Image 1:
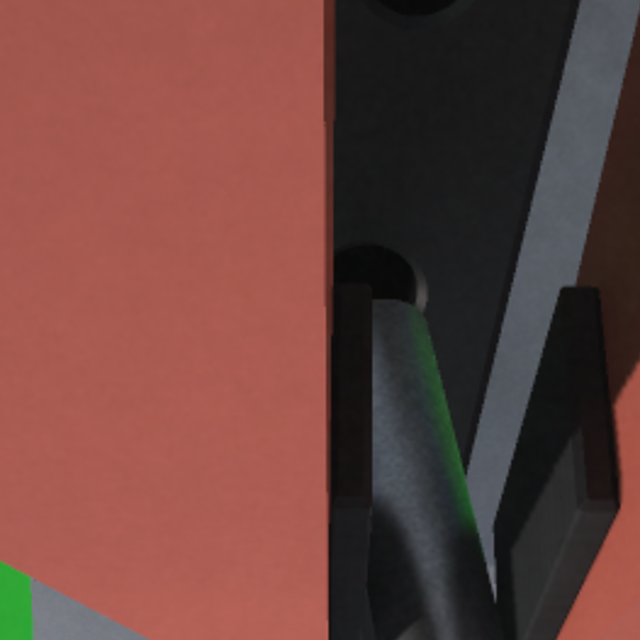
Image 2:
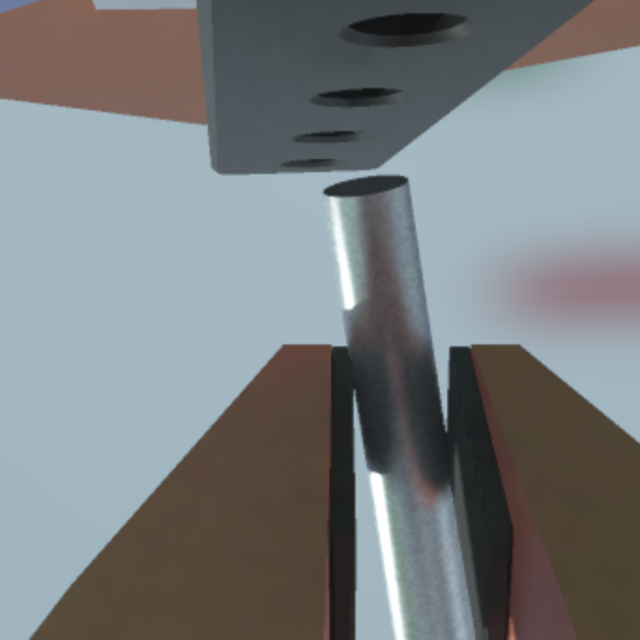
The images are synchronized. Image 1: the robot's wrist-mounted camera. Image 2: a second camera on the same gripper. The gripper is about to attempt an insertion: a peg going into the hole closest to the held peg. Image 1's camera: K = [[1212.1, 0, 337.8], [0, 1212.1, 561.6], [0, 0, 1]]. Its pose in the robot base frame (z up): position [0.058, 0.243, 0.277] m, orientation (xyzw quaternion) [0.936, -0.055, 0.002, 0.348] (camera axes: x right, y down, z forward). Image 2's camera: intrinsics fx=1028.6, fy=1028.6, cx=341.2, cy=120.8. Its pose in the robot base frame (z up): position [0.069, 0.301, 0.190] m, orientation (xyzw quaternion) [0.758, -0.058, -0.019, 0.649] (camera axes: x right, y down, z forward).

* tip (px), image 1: (375, 337)
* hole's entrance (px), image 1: (367, 296)
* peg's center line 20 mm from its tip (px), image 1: (413, 516)
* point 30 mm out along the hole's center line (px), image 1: (389, 477)
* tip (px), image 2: (365, 185)
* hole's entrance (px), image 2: (360, 98)
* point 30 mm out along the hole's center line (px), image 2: (373, 364)
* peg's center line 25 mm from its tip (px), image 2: (397, 394)
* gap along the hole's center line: 10.3 mm
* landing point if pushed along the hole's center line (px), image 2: (360, 95)
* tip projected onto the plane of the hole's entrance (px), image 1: (368, 283)
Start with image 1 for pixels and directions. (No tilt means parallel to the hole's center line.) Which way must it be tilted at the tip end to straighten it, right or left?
right
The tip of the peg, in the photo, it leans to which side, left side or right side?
left
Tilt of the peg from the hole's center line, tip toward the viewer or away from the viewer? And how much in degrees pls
toward, 18°
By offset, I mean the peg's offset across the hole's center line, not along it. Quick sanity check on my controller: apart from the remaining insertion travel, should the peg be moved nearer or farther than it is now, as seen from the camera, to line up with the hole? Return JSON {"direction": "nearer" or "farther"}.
{"direction": "farther"}
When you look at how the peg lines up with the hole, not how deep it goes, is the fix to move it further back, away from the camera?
Yes
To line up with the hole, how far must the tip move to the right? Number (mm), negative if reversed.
-0.3
